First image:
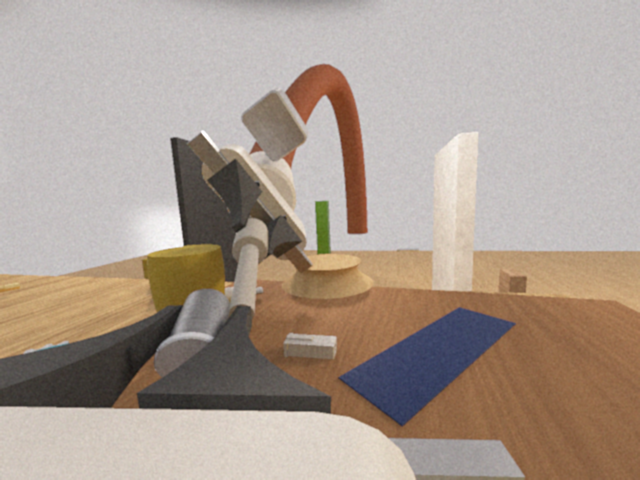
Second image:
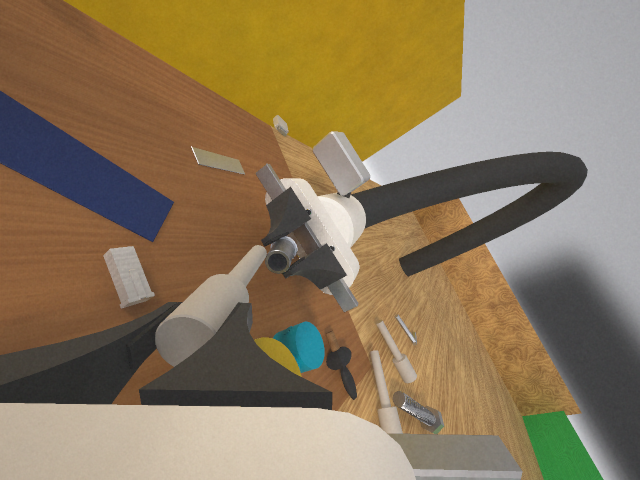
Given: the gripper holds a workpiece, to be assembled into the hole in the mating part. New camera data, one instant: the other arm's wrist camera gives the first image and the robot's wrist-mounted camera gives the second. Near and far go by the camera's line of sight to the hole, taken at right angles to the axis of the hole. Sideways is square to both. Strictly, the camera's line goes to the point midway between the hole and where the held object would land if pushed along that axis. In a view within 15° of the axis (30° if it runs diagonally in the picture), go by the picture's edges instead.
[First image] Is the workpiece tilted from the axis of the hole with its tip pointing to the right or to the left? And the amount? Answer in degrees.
1° left

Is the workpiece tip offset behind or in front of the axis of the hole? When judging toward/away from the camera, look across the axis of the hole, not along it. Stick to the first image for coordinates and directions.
behind
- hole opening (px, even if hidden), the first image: x=207, y=306
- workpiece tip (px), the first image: x=241, y=314
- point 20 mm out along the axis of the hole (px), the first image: x=216, y=277
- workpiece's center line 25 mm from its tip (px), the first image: x=246, y=278
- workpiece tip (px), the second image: x=258, y=252
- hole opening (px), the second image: x=277, y=262
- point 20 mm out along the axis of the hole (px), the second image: x=270, y=276
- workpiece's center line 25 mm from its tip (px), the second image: x=246, y=269
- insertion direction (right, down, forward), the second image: [0.03, -0.29, 0.96]
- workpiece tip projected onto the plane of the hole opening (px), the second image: x=258, y=252
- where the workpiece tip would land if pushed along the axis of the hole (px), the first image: x=241, y=314

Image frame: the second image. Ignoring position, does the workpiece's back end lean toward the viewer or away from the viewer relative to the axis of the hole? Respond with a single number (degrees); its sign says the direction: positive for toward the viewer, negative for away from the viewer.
1

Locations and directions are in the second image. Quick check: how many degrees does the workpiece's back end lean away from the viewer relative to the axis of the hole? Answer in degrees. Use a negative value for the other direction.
-1
